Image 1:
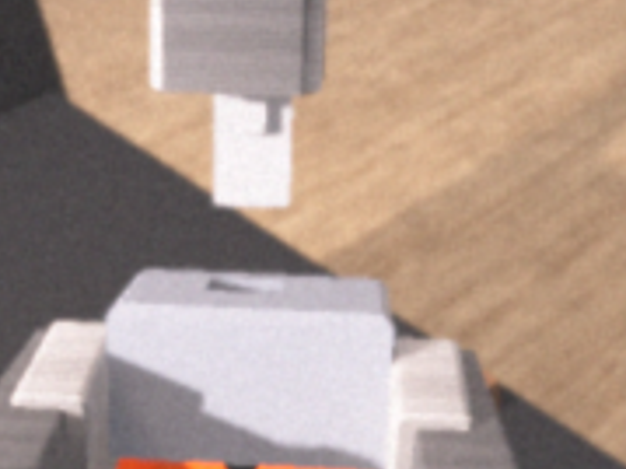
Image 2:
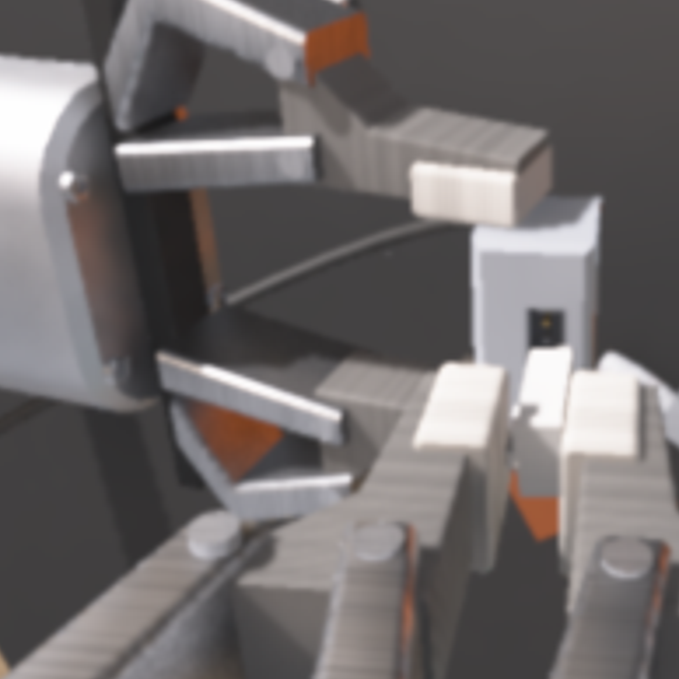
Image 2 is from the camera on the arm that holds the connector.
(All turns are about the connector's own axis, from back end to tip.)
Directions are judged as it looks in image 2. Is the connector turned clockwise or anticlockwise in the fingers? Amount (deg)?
anticlockwise, 6°
